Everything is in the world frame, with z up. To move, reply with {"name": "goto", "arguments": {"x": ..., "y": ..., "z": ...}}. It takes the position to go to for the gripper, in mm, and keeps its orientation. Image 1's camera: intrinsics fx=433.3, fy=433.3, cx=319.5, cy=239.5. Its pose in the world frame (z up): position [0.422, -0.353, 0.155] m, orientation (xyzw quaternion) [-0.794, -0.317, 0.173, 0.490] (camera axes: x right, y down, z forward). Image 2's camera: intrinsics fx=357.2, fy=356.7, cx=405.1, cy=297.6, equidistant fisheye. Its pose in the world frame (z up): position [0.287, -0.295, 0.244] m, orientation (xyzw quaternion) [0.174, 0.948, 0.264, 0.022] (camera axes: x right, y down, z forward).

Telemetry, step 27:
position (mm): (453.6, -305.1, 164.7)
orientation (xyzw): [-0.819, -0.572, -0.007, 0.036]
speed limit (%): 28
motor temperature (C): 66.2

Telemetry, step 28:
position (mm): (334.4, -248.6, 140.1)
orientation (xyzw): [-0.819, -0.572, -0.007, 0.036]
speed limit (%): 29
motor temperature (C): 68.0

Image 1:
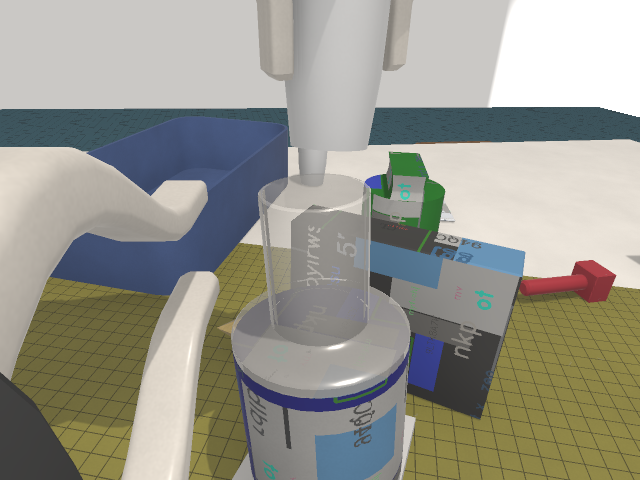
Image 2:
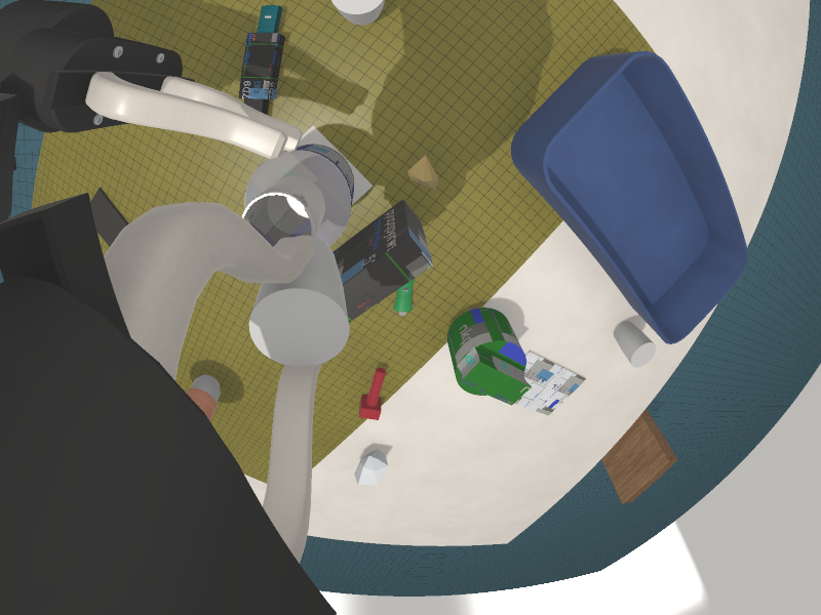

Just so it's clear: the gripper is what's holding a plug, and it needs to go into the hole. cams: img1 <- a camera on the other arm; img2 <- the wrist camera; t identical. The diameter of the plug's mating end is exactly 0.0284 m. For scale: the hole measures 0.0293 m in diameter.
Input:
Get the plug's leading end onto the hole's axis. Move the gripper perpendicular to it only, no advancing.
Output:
{"name": "goto", "arguments": {"x": 341.8, "y": -263.6, "z": 140.2}}

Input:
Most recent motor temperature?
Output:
68.0 C
